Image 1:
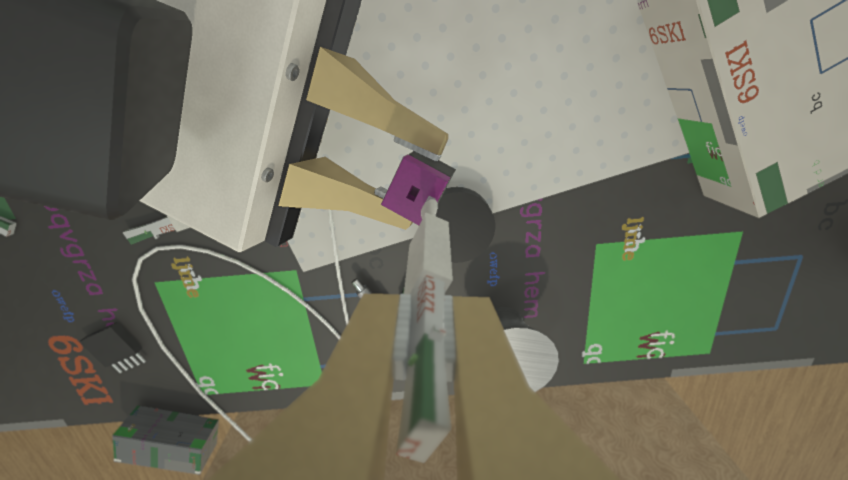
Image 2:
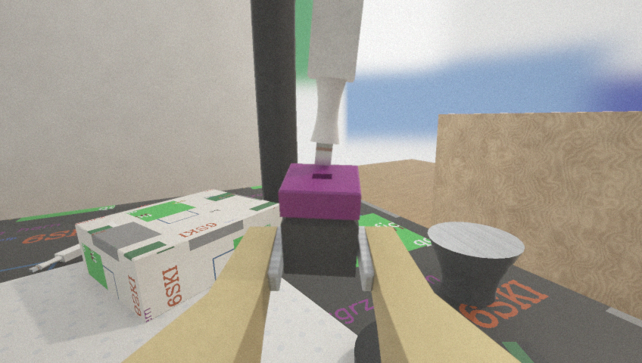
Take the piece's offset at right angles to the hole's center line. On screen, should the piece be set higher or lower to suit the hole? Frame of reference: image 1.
higher
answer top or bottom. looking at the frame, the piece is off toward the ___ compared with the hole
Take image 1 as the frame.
bottom
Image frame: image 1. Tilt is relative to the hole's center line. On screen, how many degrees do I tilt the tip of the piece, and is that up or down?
10°, down
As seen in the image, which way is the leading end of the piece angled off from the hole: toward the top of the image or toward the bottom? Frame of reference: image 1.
top
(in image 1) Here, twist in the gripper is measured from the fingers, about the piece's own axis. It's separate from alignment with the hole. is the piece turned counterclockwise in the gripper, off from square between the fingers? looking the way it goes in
no
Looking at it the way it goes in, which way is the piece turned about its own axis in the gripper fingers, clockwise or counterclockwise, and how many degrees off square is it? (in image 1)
23° clockwise
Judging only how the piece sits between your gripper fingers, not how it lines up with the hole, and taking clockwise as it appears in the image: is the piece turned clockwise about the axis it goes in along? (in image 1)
Yes
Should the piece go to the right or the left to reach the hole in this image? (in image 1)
The left
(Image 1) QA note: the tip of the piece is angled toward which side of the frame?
Left
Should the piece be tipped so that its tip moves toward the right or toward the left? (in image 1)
Its tip should move toward the right.
